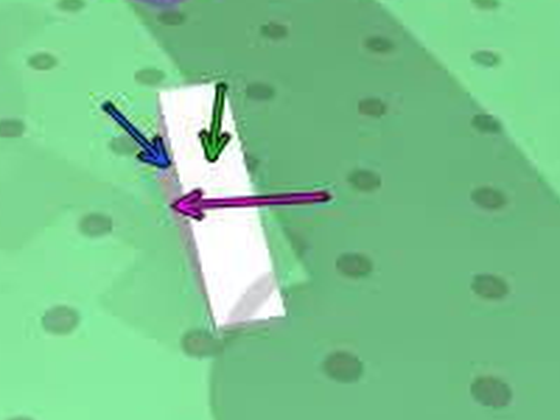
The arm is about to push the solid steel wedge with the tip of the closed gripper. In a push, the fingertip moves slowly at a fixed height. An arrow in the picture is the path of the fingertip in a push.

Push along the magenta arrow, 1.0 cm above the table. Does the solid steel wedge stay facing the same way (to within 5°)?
No.
